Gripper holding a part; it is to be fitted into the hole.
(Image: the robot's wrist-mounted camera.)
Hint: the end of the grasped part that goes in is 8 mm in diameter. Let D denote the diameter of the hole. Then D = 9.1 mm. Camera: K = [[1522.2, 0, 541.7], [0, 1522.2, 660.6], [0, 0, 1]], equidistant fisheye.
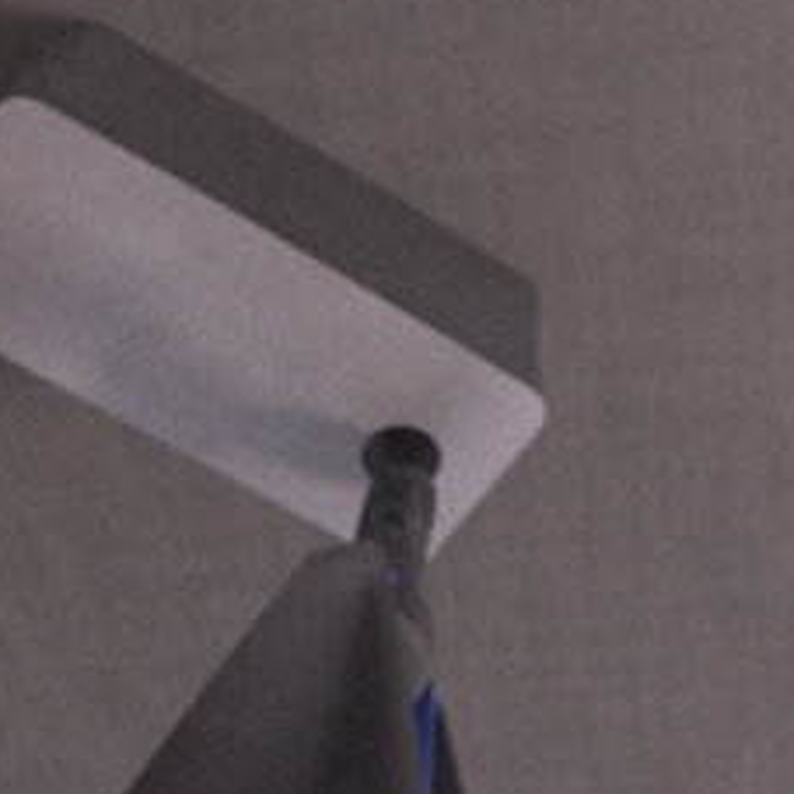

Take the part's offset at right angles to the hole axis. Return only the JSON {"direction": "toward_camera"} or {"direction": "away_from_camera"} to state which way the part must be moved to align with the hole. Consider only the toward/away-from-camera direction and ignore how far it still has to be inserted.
{"direction": "toward_camera"}
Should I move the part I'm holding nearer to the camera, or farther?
I should move it nearer.
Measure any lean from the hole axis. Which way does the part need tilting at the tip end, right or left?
Left
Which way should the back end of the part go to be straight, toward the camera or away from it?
Away from the camera, by 9°.
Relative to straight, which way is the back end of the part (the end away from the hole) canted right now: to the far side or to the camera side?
Camera side
